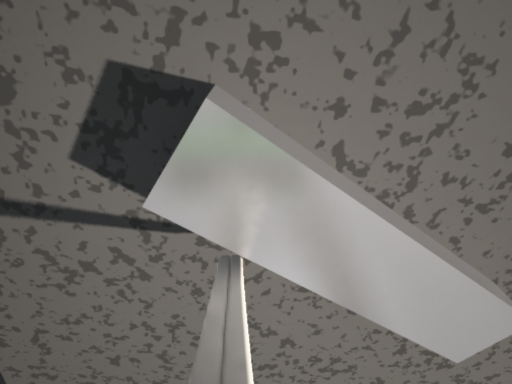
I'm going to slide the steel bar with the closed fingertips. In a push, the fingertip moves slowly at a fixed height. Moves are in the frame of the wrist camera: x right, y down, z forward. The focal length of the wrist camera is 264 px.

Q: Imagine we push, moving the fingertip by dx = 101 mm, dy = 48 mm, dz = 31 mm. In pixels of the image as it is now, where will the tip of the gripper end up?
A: [411, 328]

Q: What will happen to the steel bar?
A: It slides along with almost no turn.

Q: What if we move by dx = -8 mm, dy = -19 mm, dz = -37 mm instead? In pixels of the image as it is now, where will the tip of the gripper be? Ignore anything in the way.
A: [194, 226]

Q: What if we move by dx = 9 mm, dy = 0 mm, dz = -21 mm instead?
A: [249, 271]
